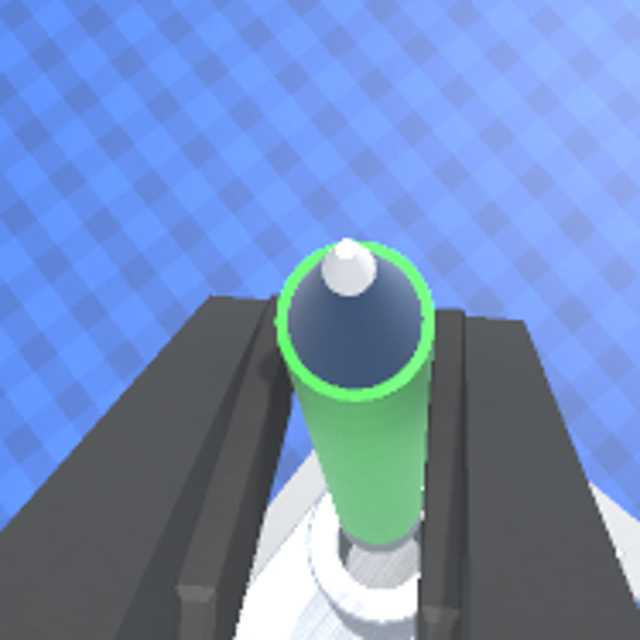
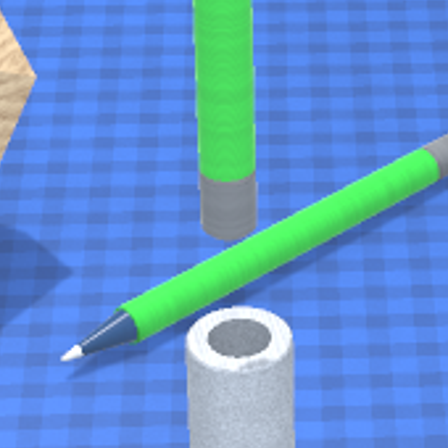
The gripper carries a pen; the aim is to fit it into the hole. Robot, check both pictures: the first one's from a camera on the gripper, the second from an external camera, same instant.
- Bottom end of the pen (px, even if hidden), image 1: [379, 509]
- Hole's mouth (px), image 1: [381, 542]
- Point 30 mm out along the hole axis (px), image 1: [378, 517]
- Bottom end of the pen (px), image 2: [229, 227]
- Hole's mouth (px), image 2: [239, 337]
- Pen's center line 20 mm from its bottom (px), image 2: [226, 129]
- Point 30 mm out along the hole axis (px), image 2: [235, 196]
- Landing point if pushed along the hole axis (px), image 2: [232, 334]
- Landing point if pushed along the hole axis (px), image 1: [382, 528]
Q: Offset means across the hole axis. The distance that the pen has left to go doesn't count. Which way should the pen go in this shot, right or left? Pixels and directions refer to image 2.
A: It should go right.
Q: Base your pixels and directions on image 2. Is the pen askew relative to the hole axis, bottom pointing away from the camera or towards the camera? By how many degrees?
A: 0.0°
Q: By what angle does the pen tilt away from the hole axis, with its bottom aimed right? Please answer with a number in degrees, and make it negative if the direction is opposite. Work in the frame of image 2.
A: 0.0
